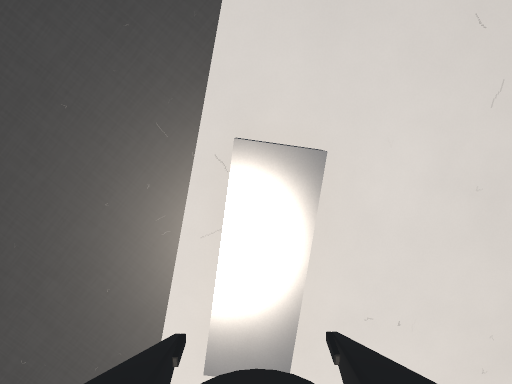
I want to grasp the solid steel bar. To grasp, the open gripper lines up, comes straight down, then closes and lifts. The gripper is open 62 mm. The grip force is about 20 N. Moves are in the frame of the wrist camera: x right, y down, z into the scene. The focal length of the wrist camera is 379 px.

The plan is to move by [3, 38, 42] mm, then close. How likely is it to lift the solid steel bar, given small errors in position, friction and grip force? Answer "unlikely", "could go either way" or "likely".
unlikely

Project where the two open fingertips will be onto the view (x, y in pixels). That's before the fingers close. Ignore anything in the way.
[206, 376] and [317, 375]

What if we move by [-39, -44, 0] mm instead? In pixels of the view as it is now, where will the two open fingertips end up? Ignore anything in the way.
[98, 239] and [238, 237]
